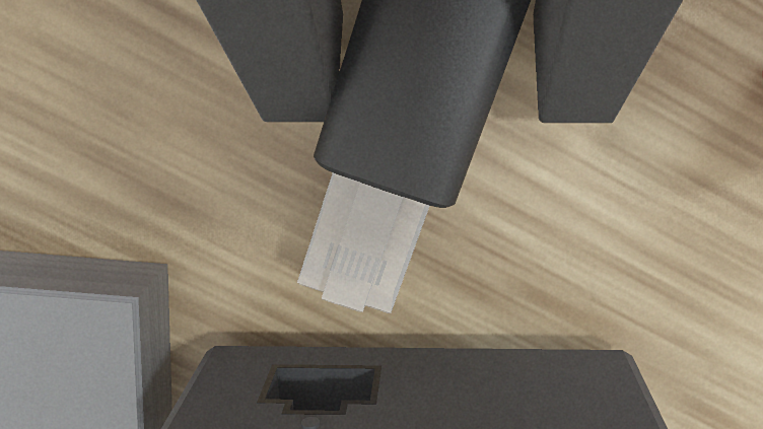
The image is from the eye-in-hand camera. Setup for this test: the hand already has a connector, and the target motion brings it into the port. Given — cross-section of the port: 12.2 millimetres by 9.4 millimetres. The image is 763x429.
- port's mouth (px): (321, 383)
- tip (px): (346, 289)
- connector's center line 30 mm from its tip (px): (427, 53)
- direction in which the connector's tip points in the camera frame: [-0.33, 0.91, 0.26]
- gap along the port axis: 10.1 mm
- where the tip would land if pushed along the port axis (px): (349, 363)
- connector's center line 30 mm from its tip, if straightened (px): (338, 39)

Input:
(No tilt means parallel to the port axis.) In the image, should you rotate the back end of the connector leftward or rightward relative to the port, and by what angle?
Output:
Leftward, 19°

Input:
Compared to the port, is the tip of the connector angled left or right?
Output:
Left.

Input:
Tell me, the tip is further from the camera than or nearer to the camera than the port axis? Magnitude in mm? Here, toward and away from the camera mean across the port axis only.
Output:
further, 4.5 mm

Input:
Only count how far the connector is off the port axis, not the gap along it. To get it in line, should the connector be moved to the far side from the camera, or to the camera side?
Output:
To the camera side, 4.5 mm.

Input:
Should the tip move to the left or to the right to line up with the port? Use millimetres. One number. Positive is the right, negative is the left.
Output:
-3.4
